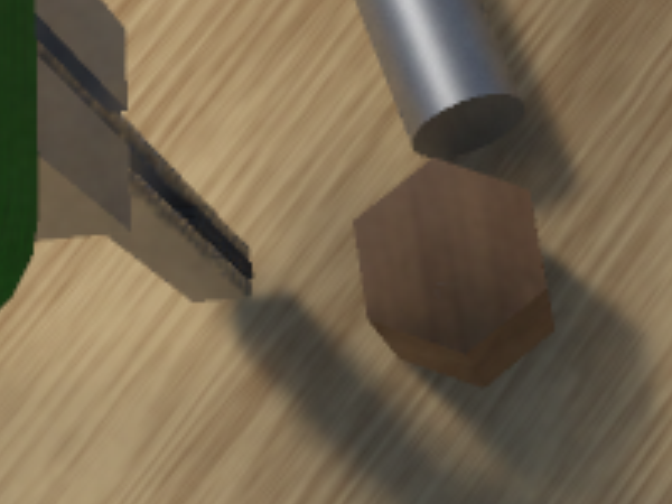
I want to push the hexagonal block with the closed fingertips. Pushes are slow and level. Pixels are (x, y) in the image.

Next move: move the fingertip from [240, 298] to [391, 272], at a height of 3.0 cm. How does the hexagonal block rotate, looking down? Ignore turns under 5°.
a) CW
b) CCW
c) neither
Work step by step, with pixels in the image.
In the image, it goes mostly right.
The center of mass is at [460, 279]. Projected to the push's height, it's at [452, 261].
The push's line passes through the center of mass.
Pushing right, through the center of mass, slides it with almost no turn.
Answer: c
